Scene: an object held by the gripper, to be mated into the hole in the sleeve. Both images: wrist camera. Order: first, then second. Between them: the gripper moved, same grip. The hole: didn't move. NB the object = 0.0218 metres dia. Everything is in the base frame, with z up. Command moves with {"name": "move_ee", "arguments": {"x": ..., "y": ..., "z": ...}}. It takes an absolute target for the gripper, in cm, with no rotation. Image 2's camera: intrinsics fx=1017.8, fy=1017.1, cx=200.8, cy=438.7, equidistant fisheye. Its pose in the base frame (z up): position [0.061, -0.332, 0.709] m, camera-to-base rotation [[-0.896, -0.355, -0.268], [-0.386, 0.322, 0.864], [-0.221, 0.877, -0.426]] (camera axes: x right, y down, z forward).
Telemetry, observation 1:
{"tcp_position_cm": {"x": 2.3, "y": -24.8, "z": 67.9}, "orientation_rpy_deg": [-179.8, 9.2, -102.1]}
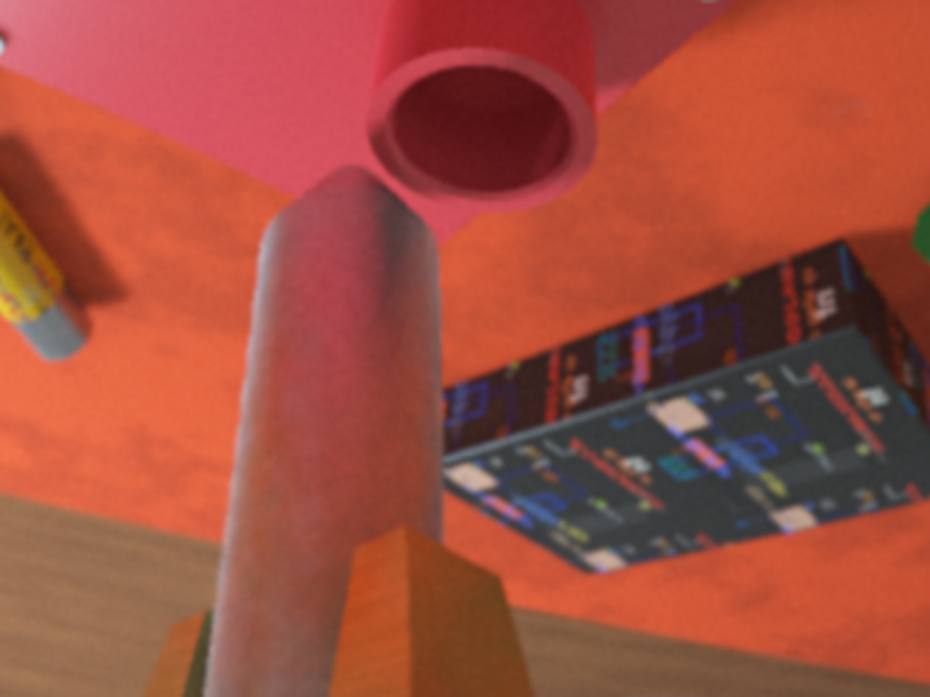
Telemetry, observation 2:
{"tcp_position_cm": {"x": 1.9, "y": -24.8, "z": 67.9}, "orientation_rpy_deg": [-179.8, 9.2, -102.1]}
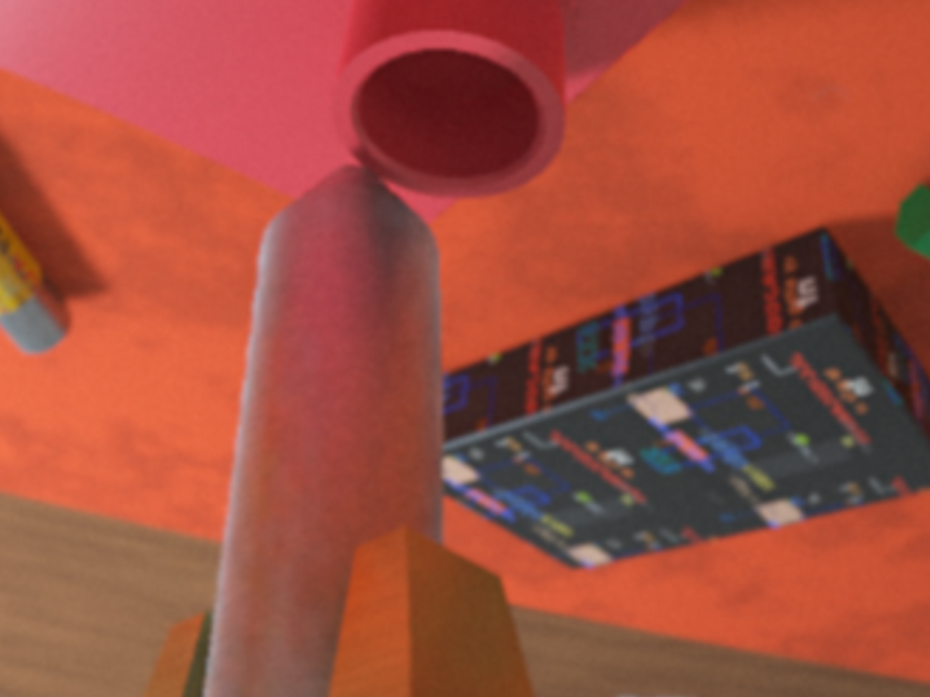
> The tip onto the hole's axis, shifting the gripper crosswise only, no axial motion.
{"name": "move_ee", "arguments": {"x": 1.6, "y": -26.5, "z": 67.9}}
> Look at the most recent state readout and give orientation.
[-179.8, 9.2, -102.1]
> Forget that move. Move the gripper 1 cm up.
{"name": "move_ee", "arguments": {"x": 1.9, "y": -24.8, "z": 68.9}}
